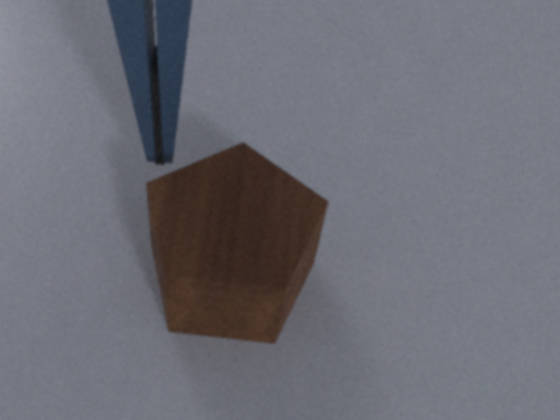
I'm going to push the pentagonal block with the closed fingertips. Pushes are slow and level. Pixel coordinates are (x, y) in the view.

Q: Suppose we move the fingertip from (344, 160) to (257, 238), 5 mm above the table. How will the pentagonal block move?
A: It slides along with almost no turn.
